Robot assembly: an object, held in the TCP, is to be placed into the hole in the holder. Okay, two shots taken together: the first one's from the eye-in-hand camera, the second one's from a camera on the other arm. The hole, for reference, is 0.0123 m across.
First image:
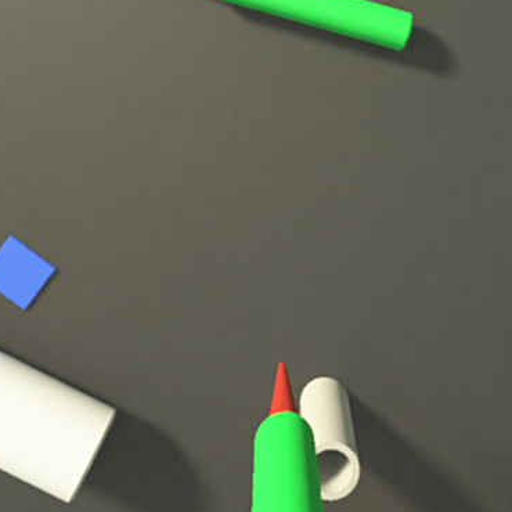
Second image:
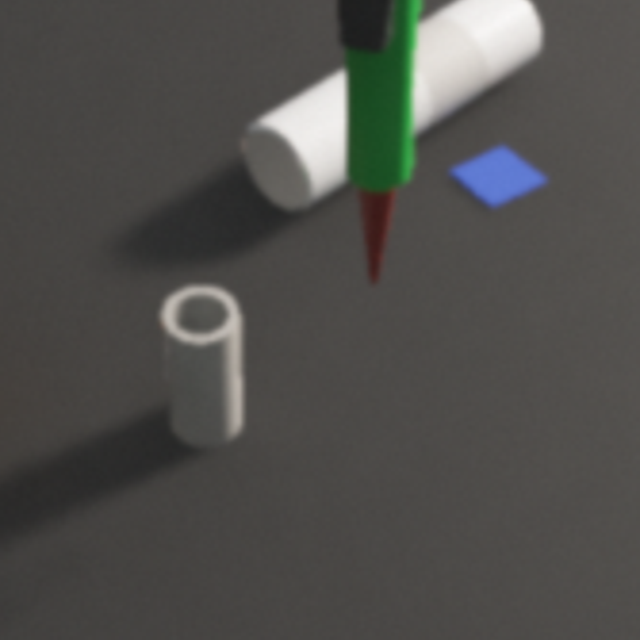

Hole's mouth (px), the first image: [330, 470]
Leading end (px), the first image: [282, 365]
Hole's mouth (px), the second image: [200, 314]
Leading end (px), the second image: [373, 282]
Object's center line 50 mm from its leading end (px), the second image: [379, 97]
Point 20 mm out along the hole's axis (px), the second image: [197, 245]
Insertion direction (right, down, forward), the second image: [0.07, 0.83, 0.56]
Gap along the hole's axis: 8.2 mm
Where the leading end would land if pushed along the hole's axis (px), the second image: [372, 310]
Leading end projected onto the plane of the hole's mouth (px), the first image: [282, 350]
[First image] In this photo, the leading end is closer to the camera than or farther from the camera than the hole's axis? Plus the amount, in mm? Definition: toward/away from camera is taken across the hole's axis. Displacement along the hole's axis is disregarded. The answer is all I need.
Closer, 34.3 mm
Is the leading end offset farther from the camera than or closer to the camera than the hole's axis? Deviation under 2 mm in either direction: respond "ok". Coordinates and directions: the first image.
Closer
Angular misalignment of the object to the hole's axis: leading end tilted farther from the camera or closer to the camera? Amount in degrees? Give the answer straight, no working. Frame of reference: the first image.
Closer, 0.1°
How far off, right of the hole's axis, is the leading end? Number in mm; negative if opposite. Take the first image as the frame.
-12.1
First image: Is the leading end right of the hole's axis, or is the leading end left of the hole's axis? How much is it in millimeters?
Left, 12.1 mm
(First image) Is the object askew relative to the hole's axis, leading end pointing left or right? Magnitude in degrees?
Left, 2.1°
